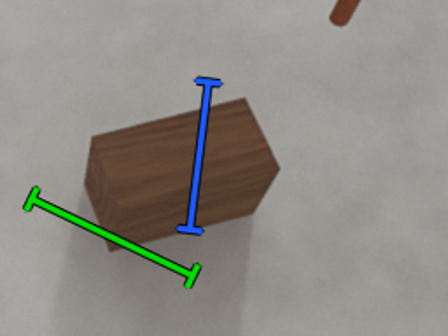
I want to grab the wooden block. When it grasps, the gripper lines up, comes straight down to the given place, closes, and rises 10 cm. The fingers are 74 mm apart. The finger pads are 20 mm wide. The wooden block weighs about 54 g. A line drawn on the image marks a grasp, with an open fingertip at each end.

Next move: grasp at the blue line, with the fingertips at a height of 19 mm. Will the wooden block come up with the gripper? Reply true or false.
true
